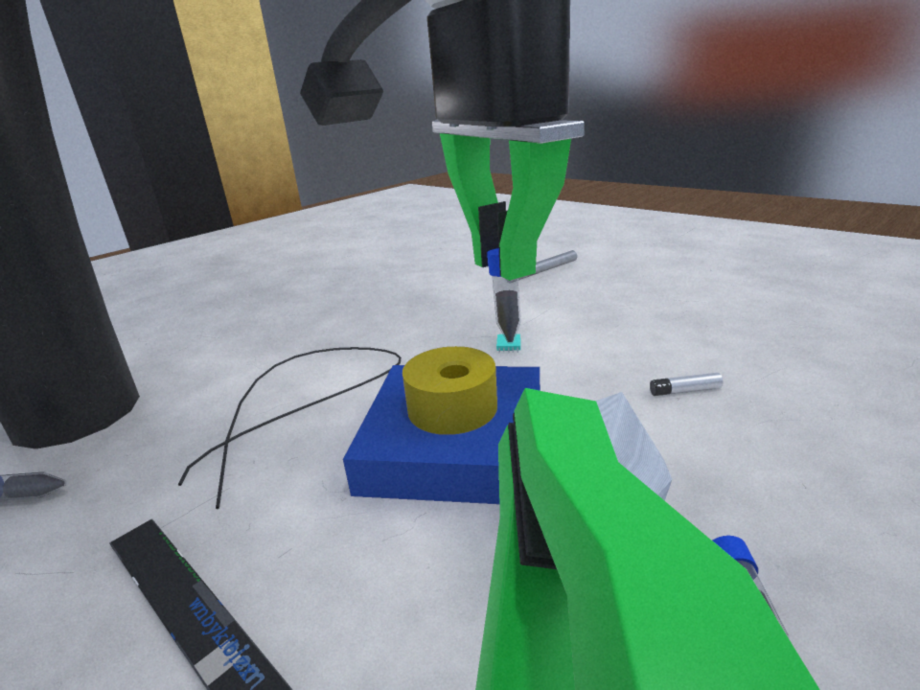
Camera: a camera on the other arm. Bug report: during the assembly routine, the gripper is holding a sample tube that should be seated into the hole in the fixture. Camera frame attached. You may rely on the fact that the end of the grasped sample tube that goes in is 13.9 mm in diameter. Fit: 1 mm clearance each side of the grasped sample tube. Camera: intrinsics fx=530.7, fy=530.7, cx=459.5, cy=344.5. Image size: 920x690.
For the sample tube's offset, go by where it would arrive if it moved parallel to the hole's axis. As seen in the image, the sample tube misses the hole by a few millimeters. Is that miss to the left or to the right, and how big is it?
To the right, 31.9 mm

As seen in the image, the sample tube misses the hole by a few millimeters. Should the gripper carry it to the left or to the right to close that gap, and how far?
To the left, 31.9 mm

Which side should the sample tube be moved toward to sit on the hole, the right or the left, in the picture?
left

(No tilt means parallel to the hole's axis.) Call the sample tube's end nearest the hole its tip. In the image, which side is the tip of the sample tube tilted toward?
Right

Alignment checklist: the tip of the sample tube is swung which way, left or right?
right

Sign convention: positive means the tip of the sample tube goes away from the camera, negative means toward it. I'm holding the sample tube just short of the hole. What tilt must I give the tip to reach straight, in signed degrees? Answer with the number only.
4

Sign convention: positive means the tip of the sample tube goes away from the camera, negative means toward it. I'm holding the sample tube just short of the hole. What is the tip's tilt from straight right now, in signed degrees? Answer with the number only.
-4

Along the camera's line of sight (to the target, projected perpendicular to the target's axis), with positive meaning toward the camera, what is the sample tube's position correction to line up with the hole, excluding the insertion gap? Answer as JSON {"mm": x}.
{"mm": 17.4}
